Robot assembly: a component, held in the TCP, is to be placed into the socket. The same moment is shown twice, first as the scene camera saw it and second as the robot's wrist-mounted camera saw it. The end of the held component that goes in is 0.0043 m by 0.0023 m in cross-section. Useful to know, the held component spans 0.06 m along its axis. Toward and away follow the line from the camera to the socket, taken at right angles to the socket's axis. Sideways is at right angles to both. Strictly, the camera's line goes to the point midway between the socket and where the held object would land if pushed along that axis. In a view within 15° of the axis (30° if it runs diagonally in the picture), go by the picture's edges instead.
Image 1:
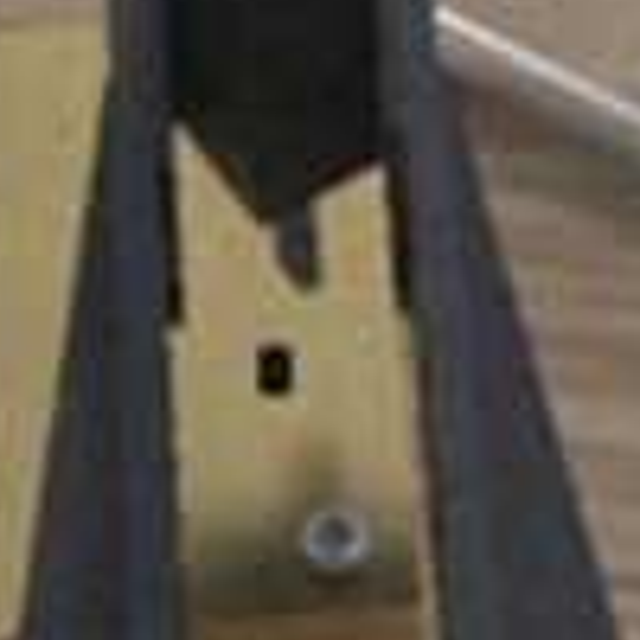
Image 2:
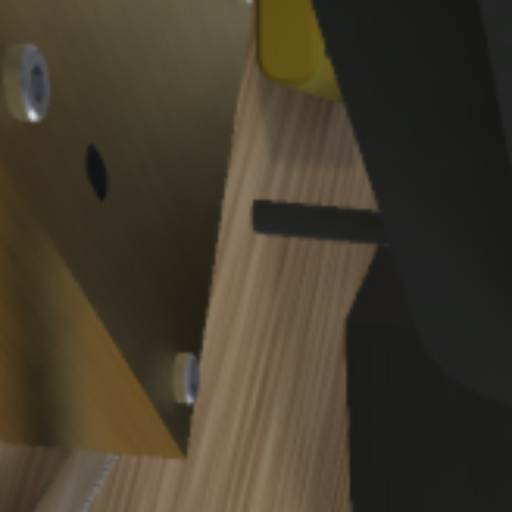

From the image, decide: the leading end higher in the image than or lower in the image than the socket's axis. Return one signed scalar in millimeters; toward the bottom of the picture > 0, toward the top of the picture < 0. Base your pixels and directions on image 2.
2

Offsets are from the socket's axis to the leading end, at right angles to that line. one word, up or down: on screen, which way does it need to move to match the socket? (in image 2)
up

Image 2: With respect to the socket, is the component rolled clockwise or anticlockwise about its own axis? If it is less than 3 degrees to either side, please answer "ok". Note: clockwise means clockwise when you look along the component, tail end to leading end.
Anticlockwise

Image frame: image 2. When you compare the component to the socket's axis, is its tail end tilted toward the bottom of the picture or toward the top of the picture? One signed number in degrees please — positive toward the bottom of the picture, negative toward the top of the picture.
0.0

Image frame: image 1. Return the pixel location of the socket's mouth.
[274, 369]

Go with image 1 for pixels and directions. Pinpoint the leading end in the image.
[300, 271]

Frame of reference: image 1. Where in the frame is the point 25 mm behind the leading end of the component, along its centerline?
[271, 40]

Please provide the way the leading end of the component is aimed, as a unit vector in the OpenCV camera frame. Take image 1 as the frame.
[0.05, 0.61, 0.79]

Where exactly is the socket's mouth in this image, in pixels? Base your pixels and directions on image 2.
[97, 172]

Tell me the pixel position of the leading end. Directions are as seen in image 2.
[256, 216]

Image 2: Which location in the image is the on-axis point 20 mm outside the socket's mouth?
[373, 198]

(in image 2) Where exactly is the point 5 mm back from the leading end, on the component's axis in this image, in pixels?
[326, 223]

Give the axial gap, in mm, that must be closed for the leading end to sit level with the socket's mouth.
12 mm

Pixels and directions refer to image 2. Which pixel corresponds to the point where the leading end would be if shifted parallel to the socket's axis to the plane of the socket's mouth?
[91, 201]

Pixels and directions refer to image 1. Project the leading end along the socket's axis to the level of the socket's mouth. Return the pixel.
[308, 368]

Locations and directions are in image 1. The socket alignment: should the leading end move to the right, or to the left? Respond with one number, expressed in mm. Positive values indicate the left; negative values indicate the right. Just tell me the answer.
2

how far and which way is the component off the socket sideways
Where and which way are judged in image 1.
2 mm right
